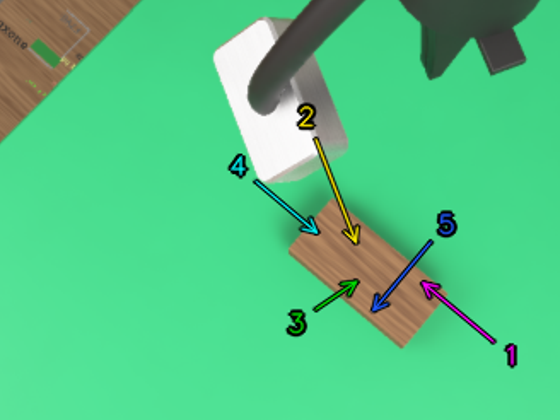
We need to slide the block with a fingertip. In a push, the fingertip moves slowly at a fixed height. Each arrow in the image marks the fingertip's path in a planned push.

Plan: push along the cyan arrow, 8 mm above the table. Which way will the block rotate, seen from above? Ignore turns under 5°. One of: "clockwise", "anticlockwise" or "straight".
straight
